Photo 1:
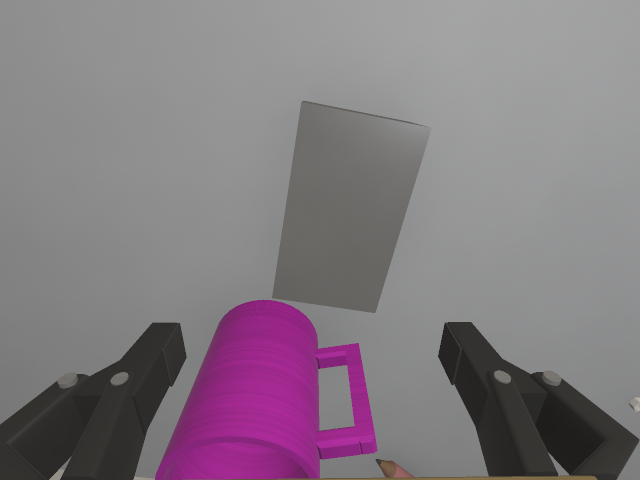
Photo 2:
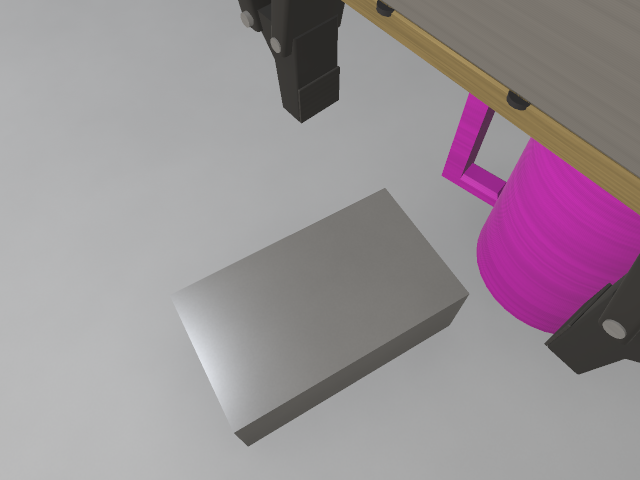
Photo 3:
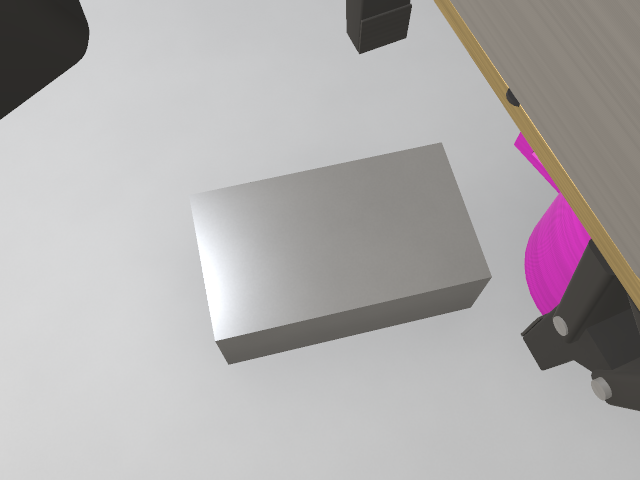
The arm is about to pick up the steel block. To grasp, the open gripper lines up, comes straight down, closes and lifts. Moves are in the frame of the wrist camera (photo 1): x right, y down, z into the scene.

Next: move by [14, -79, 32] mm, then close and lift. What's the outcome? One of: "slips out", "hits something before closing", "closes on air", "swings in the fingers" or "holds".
swings in the fingers

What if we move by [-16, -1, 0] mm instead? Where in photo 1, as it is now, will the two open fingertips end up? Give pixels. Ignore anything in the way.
[142, 337] and [400, 336]

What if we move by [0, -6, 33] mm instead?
[211, 307] and [416, 306]

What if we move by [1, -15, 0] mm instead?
[187, 301] and [444, 301]

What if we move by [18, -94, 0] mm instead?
[228, 99] and [485, 102]
